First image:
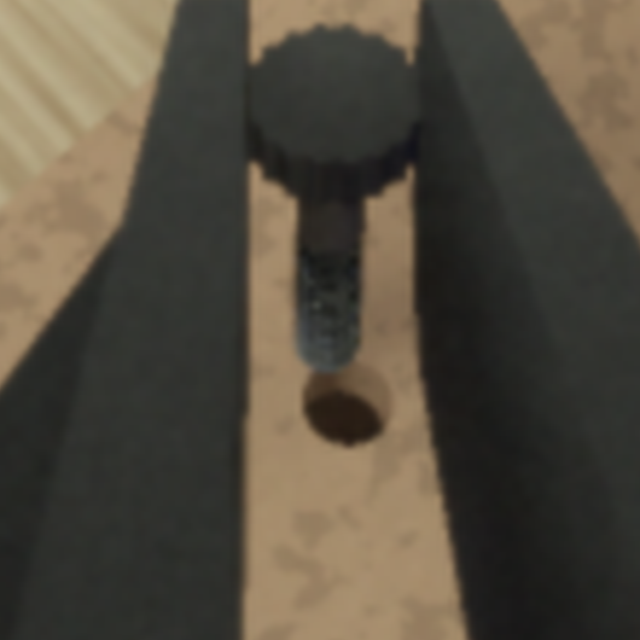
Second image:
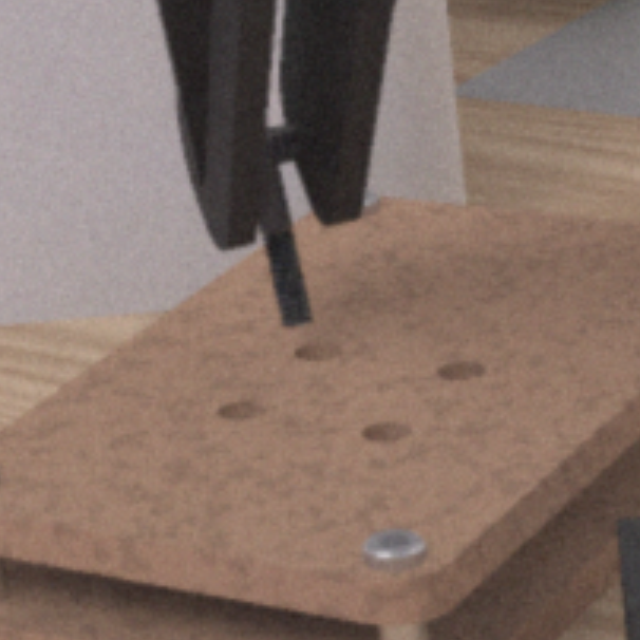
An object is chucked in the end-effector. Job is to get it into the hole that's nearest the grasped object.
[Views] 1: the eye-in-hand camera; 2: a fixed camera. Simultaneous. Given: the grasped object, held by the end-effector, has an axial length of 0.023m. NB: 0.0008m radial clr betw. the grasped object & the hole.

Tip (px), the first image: (326, 345)
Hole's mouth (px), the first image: (347, 402)
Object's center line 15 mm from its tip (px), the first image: (331, 187)
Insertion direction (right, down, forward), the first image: [-0.06, 0.51, 0.86]
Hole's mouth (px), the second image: (318, 351)
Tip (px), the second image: (297, 323)
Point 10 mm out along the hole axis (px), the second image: (309, 272)
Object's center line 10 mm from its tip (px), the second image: (279, 241)
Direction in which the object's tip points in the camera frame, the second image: [0.23, 0.97, 0.07]
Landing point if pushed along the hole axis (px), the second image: (300, 347)
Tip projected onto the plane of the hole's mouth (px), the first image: (322, 365)

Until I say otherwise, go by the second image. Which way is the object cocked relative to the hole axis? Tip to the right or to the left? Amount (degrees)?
6° right

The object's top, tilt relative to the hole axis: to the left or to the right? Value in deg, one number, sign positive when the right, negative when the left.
-6

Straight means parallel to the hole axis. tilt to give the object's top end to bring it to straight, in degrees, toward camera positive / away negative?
+11°

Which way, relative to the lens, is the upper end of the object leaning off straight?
Away from the lens

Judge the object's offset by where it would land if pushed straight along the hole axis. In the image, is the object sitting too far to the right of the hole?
No

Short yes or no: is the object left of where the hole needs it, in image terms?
Yes

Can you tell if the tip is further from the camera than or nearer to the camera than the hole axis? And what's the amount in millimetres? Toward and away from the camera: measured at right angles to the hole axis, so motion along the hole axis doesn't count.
2 mm further

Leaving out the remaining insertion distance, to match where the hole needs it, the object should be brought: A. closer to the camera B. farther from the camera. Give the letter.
A
